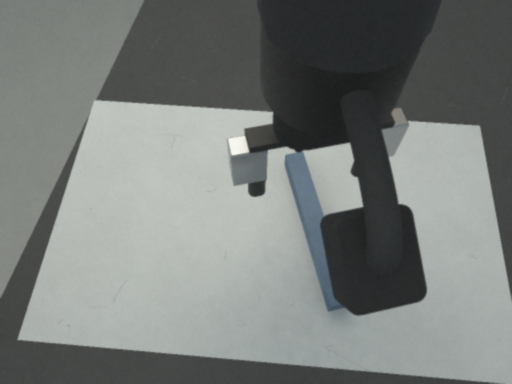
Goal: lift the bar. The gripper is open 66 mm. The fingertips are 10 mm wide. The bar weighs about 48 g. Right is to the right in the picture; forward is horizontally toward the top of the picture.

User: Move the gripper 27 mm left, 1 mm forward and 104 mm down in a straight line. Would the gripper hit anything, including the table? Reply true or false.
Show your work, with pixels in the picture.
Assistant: Path of the gripper's tip: (308, 181) to (269, 233)
Height above the table: 100 mm to -4 mm
After 83 mm, a finger hits the bar at (316, 219).
Answer: true
